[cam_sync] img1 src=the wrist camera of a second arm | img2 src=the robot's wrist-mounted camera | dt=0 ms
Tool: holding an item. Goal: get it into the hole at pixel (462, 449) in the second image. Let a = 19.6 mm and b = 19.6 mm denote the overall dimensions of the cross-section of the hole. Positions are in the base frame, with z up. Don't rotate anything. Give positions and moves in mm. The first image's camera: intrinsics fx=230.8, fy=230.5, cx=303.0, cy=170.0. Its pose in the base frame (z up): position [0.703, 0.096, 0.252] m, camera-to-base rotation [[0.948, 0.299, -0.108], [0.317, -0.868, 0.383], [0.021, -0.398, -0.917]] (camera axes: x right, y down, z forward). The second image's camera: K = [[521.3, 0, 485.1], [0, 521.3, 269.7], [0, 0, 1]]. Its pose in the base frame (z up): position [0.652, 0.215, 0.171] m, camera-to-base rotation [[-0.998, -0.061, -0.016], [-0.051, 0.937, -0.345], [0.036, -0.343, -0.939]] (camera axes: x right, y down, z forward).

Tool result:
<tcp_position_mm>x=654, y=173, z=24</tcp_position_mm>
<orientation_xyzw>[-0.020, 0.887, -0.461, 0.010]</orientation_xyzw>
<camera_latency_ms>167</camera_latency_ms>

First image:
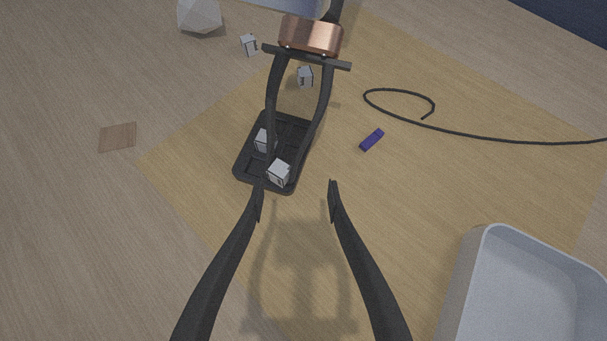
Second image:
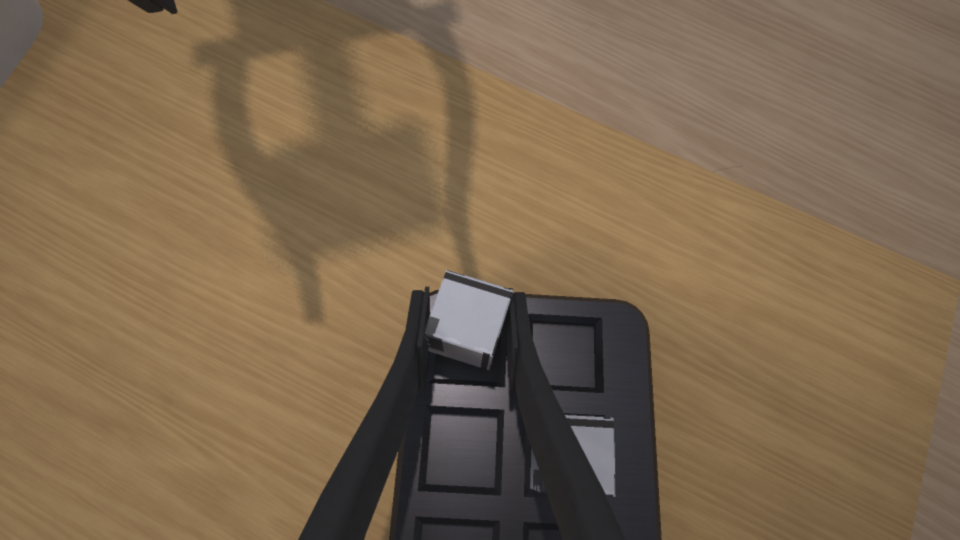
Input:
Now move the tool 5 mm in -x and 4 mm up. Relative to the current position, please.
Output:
x=-5, y=0, z=4
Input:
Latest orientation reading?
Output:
[-0.020, 0.887, -0.461, 0.010]
